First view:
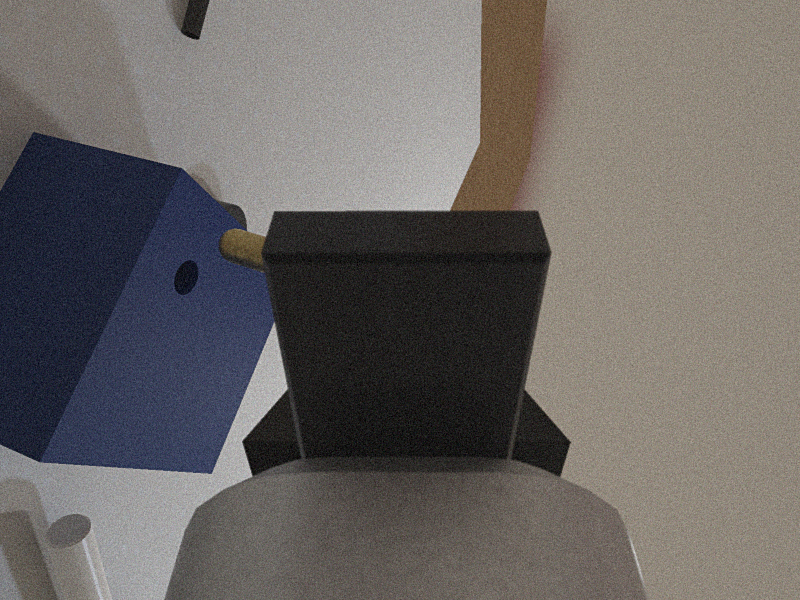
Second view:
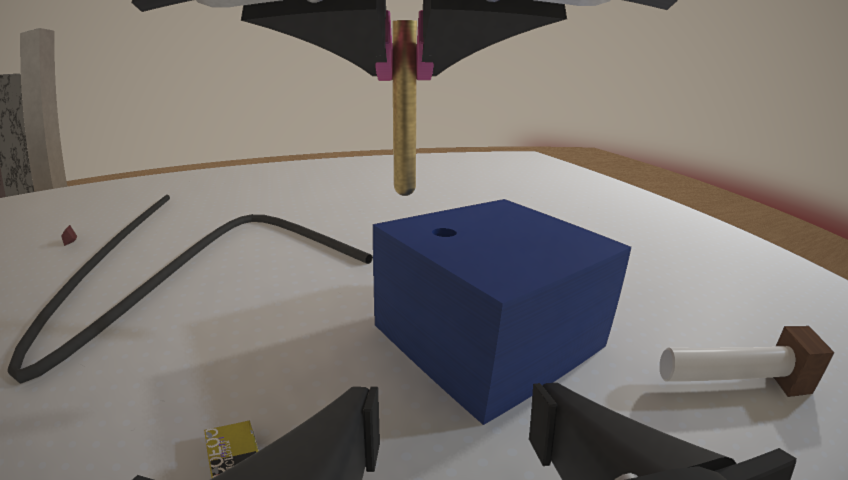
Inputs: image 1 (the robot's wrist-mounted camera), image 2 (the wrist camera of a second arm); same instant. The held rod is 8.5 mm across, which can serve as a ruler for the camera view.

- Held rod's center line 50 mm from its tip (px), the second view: (404, 63)
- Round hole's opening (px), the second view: (444, 232)
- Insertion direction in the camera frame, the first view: [-0.92, -0.26, 0.28]
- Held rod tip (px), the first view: (222, 241)
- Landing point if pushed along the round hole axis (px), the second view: (404, 231)
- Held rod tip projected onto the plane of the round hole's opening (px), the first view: (174, 228)
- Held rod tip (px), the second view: (405, 195)
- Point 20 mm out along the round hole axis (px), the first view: (249, 296)
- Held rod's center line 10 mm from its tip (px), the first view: (255, 251)
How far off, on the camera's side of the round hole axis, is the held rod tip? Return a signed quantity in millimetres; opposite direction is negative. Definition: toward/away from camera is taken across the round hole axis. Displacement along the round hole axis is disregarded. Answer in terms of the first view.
10.8
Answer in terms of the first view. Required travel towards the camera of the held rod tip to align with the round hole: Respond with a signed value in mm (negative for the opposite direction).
-10.8
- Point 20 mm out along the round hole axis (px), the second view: (446, 183)
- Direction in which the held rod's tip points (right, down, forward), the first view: [-0.90, -0.28, 0.33]
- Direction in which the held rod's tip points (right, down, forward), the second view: [-0.01, 0.91, 0.41]
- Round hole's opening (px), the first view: (186, 277)
